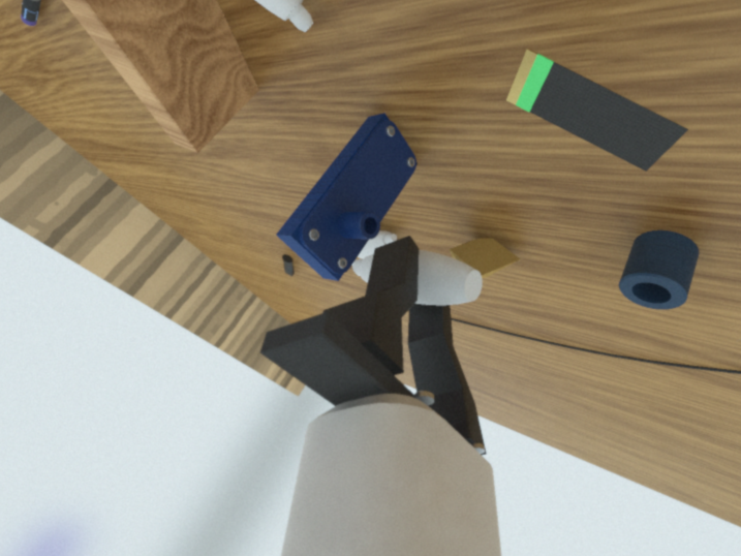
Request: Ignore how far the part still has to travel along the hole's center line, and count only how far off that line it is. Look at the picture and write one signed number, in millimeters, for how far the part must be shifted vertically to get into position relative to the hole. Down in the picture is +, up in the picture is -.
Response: -17.5 mm
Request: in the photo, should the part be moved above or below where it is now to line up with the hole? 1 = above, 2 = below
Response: 1
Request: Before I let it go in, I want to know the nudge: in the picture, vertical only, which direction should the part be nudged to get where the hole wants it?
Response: Up
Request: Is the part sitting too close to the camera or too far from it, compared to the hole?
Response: Too close
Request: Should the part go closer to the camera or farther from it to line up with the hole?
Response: Farther
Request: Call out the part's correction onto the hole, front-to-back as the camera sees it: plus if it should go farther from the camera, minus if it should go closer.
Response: +6.9 mm
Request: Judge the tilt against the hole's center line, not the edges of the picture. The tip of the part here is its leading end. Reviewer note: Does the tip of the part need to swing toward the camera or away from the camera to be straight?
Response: The tip needs to swing 1.9° away from the camera.
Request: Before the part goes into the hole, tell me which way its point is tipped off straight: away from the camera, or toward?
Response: Toward
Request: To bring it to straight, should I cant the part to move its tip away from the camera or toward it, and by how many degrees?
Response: Tip away from the camera, 1.9°
